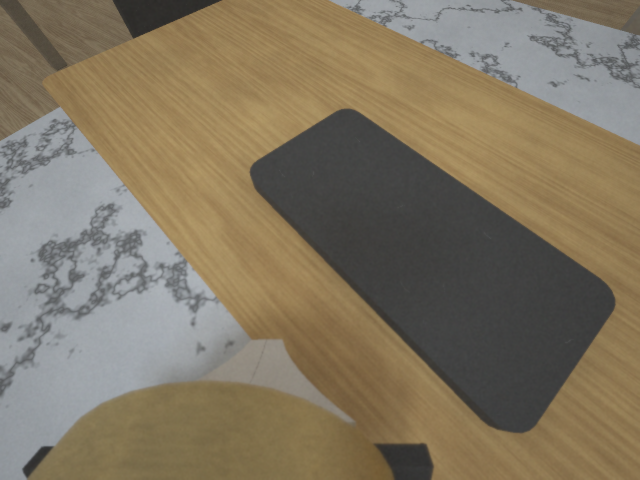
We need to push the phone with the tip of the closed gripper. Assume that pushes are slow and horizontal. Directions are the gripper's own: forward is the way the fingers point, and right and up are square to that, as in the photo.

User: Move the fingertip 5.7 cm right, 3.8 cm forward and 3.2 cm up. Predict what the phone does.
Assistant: It slides along with almost no turn.

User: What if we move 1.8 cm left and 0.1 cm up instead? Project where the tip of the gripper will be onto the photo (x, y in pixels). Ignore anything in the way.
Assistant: (222, 346)
